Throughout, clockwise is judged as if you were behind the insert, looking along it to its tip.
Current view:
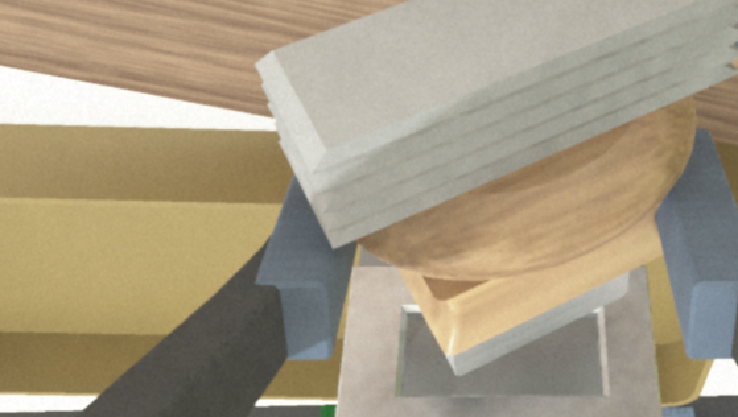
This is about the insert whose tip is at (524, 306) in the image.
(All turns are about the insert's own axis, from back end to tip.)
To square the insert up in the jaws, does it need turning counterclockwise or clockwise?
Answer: Clockwise

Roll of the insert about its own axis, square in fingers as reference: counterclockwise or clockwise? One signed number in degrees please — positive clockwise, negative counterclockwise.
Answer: -28
